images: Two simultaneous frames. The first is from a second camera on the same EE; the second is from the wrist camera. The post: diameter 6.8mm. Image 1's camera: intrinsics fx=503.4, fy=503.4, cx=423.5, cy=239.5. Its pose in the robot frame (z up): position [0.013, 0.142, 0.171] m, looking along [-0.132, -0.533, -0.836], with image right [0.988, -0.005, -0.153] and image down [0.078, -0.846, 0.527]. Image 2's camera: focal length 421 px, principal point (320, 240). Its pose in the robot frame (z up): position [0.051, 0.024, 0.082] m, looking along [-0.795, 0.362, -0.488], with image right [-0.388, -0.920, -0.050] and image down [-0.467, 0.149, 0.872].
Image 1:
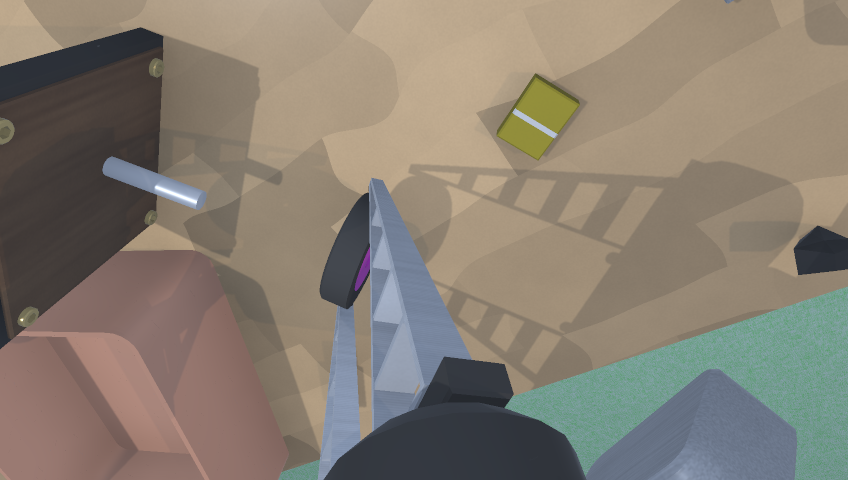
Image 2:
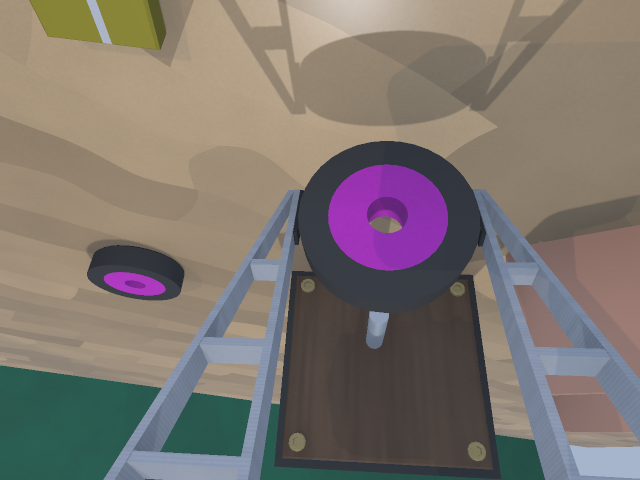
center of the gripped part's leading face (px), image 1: (345, 244)
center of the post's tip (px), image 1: (201, 200)
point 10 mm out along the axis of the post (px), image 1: (229, 211)
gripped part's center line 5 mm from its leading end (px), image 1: (358, 250)
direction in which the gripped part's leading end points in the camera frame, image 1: [-0.92, -0.39, 0.04]
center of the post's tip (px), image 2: (379, 314)
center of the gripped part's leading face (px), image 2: (384, 232)
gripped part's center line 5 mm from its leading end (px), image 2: (385, 224)
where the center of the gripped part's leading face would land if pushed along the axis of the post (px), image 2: (373, 305)
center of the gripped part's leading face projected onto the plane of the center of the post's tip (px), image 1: (206, 192)

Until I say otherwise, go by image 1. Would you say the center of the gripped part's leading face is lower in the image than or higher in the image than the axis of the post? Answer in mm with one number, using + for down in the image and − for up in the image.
-3.3

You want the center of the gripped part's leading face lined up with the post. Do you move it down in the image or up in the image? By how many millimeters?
3.3 mm down

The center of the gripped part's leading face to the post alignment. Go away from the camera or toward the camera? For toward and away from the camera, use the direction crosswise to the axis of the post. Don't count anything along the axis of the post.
toward

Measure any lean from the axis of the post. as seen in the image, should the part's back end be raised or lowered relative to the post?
it should be raised.

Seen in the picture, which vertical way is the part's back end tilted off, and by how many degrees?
Down, 3°

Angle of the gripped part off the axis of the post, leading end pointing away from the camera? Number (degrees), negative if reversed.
5

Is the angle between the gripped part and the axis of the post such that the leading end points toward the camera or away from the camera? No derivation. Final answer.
away

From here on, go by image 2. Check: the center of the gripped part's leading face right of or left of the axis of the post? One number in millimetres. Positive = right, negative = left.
-2.4

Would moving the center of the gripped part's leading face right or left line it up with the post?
right
